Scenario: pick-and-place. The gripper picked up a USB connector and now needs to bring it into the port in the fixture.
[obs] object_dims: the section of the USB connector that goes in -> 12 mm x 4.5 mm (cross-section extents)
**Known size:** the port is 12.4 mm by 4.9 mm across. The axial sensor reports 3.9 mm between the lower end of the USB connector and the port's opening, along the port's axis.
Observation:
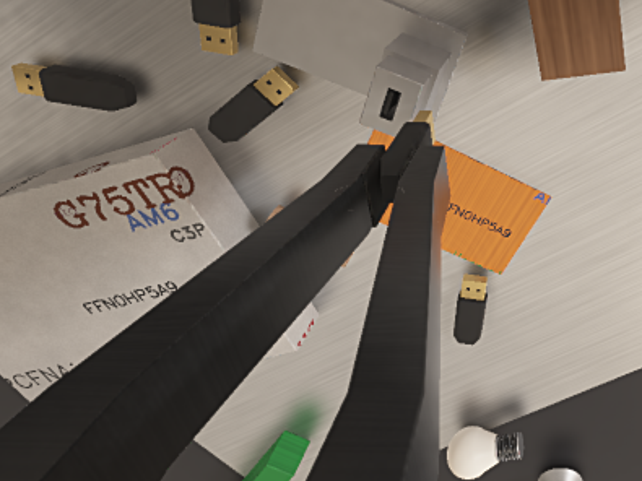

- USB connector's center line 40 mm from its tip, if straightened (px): x=392, y=182

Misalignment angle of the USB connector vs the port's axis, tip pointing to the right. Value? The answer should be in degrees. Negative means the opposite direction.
-1.1
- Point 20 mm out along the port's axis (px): x=370, y=128

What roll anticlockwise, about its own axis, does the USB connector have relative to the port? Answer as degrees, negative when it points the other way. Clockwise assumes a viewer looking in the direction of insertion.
23.9
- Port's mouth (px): x=390, y=104

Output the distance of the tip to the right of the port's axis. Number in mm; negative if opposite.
13.6

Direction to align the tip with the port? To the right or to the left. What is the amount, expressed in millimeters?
Left, 13.6 mm
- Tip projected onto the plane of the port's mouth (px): x=430, y=121
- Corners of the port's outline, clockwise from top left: x=388, y=87, x=401, y=92, x=392, y=121, x=378, y=116

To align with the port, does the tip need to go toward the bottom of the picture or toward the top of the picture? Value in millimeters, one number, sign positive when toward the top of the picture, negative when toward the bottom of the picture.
6.5

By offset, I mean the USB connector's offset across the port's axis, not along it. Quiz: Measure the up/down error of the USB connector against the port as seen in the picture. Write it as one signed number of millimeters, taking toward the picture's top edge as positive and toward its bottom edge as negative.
-6.5 mm
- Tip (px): x=427, y=125
